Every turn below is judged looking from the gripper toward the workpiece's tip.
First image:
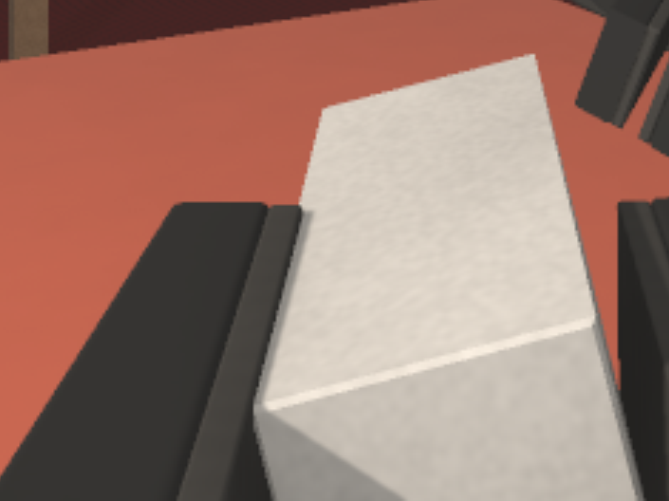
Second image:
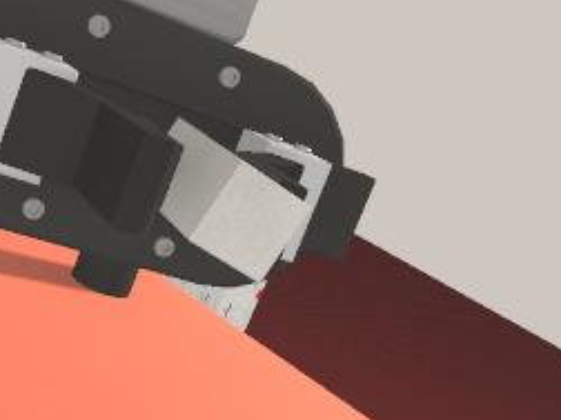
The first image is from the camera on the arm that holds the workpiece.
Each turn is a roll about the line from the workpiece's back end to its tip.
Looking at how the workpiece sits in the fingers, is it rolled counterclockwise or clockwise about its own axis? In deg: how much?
Counterclockwise, 14°
